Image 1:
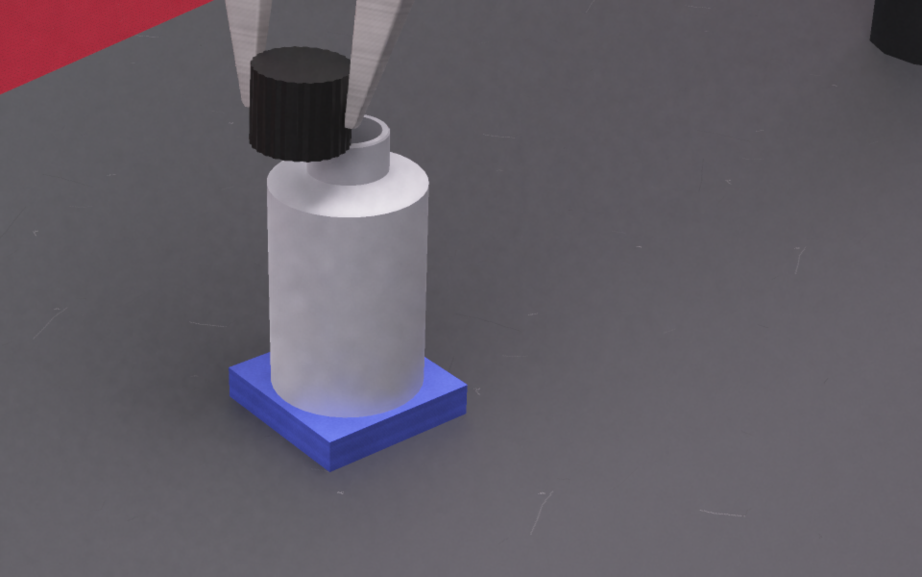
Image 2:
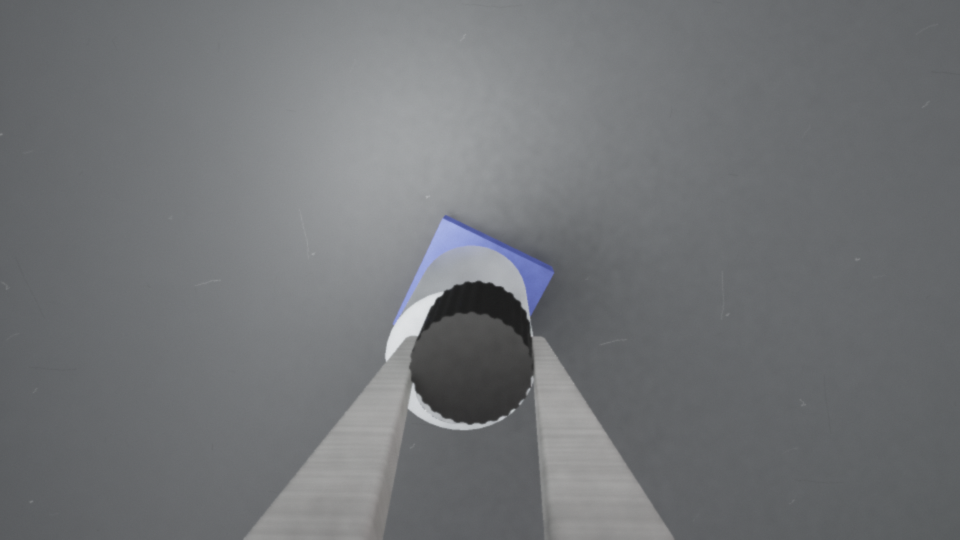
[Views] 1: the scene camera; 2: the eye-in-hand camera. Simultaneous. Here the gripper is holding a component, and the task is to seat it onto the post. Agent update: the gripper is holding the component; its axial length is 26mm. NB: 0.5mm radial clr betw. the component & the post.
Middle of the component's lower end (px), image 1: (300, 141)
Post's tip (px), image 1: (348, 129)
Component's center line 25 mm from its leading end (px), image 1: (302, 67)
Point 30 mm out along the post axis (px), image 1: (348, 42)
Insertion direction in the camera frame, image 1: [-0.03, 0.88, 0.48]
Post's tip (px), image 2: (456, 386)
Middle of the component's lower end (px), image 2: (477, 330)
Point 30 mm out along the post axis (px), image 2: (446, 438)
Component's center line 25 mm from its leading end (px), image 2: (471, 368)
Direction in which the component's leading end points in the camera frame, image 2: [0.06, -0.28, 0.96]
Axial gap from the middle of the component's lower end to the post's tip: 2.0 mm
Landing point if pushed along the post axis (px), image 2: (477, 328)
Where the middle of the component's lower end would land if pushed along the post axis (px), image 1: (300, 147)
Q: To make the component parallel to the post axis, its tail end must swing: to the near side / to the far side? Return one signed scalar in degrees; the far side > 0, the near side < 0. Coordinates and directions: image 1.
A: -1
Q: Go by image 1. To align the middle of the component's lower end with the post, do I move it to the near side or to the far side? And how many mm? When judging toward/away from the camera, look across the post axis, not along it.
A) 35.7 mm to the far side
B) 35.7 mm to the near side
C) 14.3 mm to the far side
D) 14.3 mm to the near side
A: C
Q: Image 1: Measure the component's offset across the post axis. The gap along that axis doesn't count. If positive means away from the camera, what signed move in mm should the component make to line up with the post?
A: +14.3 mm
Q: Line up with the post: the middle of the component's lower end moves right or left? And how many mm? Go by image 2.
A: Left, 3.9 mm
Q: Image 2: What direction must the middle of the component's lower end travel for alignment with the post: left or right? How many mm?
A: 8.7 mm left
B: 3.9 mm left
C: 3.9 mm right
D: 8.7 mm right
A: B
